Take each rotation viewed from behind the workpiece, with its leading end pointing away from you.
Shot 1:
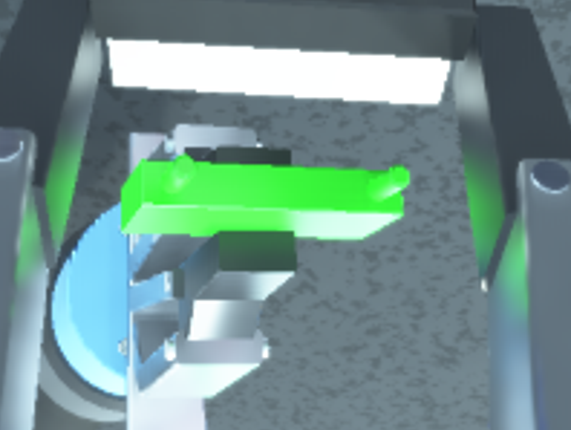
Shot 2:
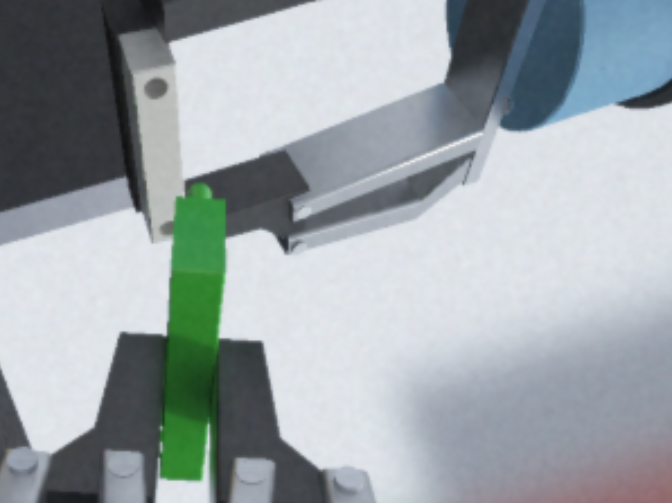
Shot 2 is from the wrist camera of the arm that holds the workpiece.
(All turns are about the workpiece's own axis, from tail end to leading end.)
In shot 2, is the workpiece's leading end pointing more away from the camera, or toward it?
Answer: Away
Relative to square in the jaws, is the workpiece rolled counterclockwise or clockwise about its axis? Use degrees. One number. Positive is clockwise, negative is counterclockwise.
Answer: 0.0
